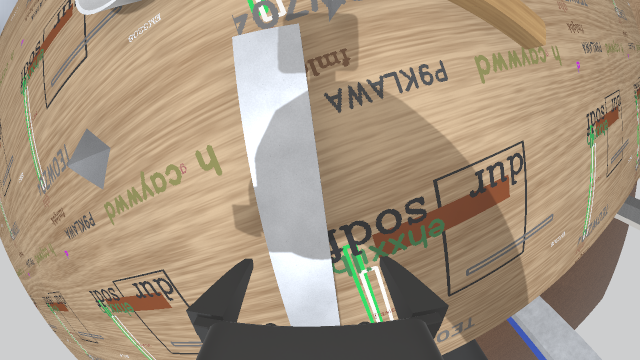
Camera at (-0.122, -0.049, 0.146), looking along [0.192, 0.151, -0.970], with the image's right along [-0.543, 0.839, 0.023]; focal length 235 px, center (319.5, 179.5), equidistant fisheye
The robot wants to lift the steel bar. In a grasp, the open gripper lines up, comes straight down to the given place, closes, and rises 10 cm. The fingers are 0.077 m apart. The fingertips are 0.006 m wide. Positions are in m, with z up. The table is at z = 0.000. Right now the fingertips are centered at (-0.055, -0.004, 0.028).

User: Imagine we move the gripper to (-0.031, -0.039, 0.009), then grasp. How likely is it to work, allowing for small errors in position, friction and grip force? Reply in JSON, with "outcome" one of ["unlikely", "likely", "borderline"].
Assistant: {"outcome": "unlikely"}
